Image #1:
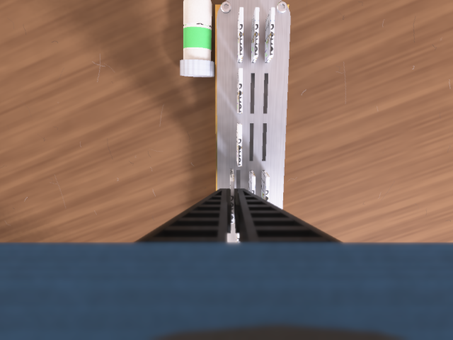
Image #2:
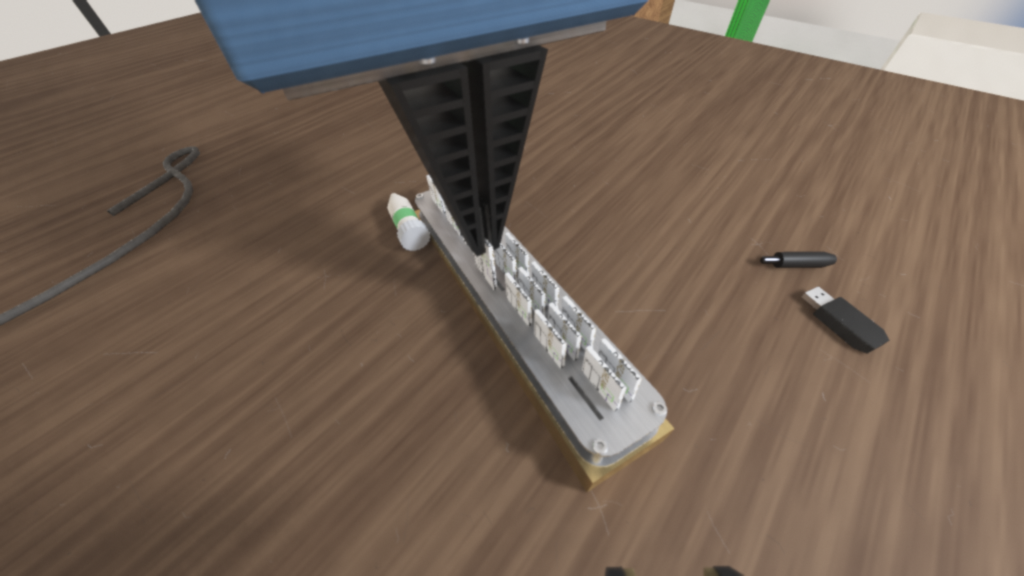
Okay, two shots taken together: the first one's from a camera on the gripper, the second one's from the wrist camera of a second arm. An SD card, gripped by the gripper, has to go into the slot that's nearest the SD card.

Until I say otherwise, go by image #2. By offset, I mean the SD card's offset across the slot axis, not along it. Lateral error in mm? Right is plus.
-4.6 mm
